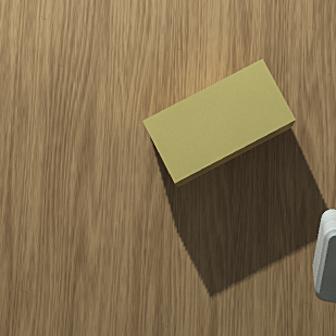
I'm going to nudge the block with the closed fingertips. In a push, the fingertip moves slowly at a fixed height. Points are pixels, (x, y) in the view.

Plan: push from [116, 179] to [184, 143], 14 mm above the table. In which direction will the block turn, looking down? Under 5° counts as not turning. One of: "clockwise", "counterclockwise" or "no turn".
no turn
